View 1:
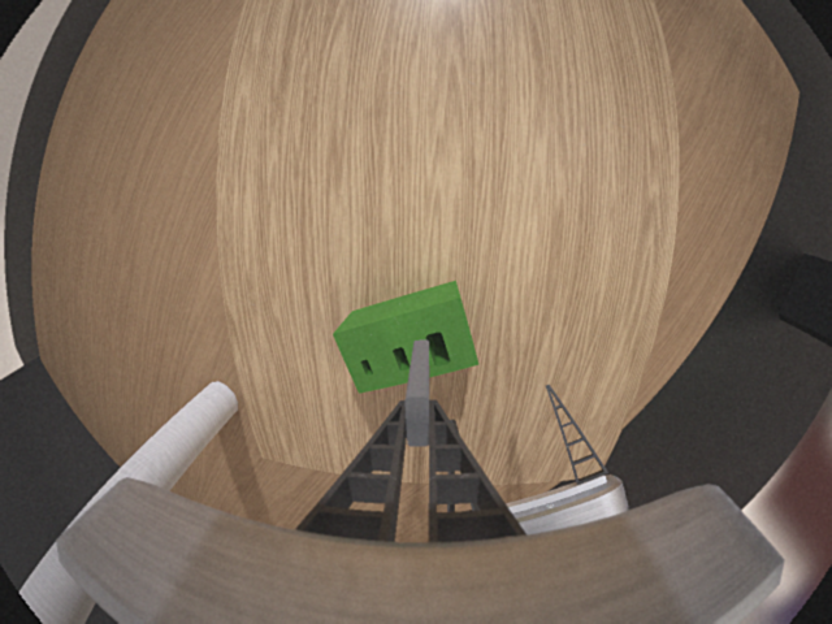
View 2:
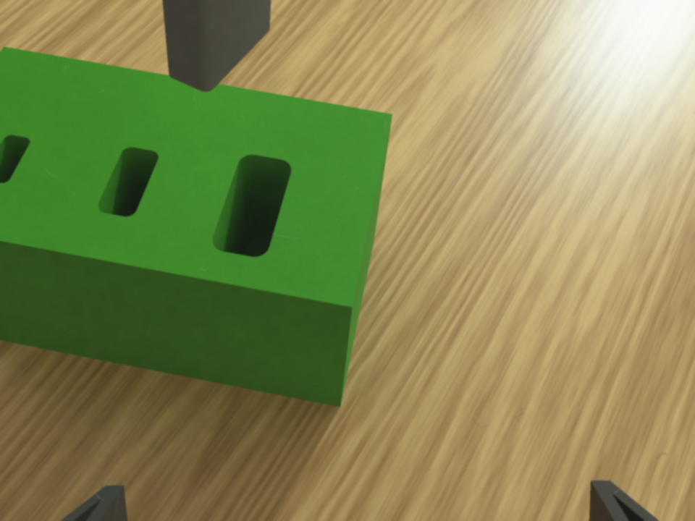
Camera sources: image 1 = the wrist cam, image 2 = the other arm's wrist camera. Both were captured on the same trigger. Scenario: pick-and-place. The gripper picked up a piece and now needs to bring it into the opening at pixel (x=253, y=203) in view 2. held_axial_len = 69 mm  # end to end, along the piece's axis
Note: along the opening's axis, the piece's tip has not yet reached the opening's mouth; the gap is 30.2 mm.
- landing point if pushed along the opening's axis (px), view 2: (234, 158)
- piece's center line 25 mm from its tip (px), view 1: (420, 376)
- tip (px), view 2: (221, 50)
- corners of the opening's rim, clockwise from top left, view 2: (241, 152), (294, 161), (265, 259), (208, 248)
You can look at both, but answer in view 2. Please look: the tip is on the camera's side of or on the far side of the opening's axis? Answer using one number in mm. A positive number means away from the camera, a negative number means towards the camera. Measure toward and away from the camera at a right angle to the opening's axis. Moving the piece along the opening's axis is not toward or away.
+13
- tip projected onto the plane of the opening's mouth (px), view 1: (423, 338)
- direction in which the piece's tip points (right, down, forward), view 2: [-0.12, 0.59, 0.80]
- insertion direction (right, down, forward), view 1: [0.07, -0.31, 0.95]
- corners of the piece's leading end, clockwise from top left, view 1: (413, 340), (428, 340), (429, 375), (414, 376)
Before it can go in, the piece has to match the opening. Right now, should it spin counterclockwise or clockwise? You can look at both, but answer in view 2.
counterclockwise
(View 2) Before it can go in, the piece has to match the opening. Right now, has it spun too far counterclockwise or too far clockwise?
clockwise
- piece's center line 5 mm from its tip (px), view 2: (220, 26)
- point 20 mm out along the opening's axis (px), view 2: (247, 138)
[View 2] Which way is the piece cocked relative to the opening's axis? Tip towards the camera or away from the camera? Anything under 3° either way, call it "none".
towards
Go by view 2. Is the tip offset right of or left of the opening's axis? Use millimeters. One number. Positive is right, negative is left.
-3
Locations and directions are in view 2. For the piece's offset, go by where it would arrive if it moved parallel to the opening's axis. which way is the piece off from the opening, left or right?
left
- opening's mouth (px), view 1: (438, 349)
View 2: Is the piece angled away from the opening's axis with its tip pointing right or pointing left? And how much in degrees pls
5° left
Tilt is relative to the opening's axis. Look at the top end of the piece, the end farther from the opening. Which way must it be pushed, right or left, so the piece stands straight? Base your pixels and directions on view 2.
Left
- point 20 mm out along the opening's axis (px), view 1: (438, 363)
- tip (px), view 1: (421, 358)
